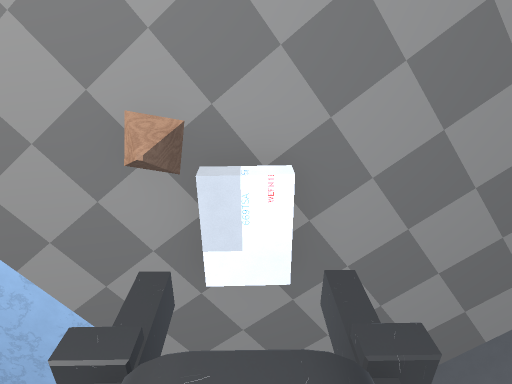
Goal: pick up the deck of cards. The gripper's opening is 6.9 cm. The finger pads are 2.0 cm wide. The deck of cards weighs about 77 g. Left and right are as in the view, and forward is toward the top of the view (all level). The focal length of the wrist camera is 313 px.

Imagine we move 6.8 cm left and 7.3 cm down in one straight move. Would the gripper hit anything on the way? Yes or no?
Yes
